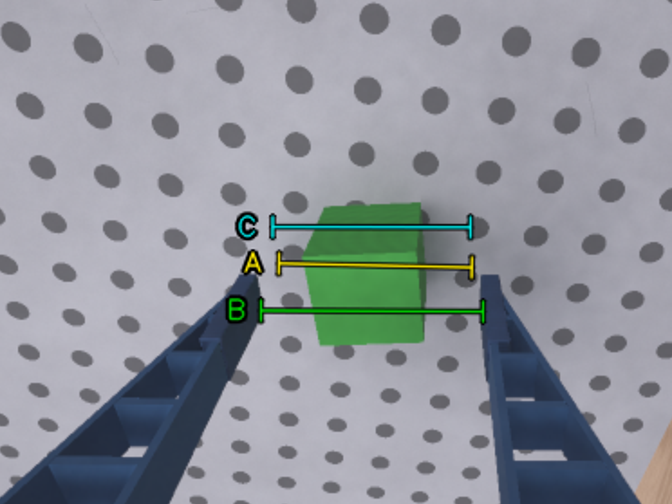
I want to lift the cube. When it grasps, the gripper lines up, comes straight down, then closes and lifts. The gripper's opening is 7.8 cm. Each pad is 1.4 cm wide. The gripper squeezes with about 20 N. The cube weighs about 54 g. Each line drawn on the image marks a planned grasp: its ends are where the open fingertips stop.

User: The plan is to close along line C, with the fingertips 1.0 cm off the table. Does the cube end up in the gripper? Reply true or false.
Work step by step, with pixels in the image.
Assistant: Open fingertips: (272, 226) and (470, 227)
Way in: clear.
The fingers overlap it by 3.0 cm from their tips.
Width at the pads: 3.9 cm
Once gripped, the pads press on it head-on.
Weight: about 54 g
Center of mass: (372, 271), 1.7 cm horizontally from the middle of where it's gripped
The pads can hold that.
Answer: true
